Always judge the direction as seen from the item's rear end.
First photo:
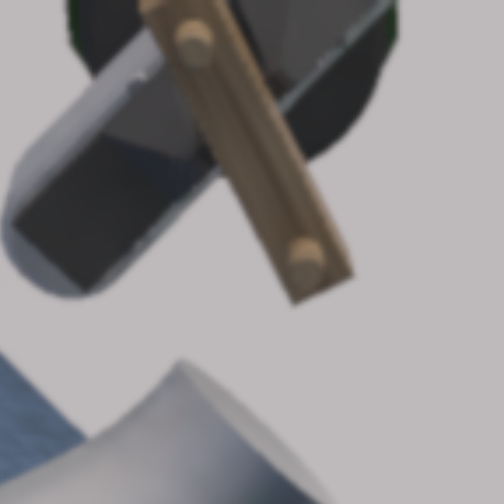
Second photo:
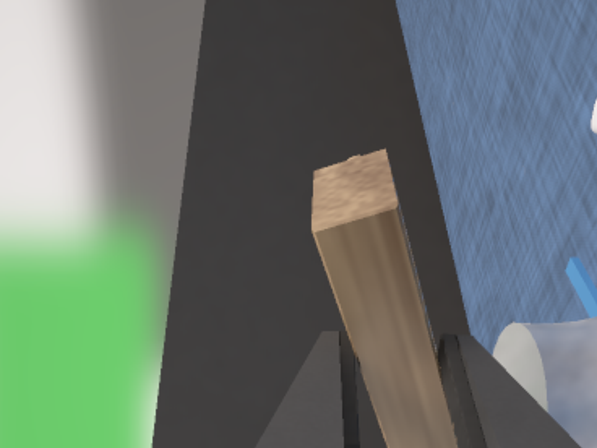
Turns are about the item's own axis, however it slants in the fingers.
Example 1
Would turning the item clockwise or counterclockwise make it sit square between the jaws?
clockwise
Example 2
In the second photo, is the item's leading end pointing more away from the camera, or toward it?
away
